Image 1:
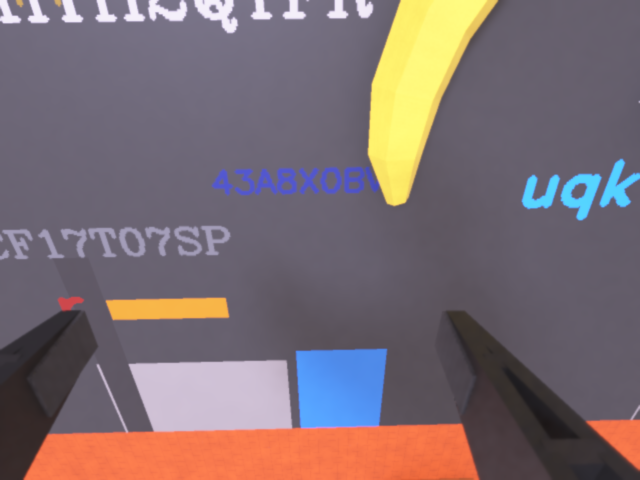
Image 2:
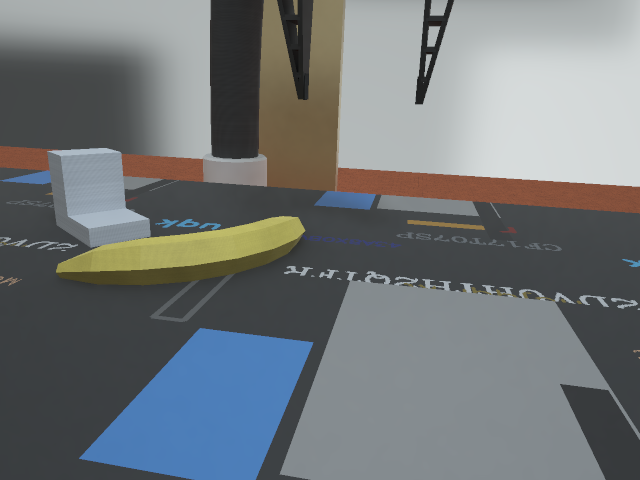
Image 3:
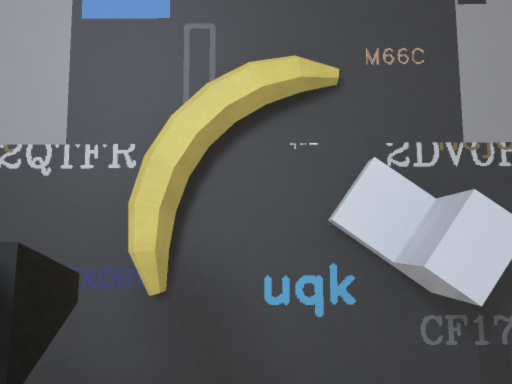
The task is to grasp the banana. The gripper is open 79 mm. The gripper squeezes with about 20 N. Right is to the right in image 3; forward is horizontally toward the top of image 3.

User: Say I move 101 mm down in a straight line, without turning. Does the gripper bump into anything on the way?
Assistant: Yes.
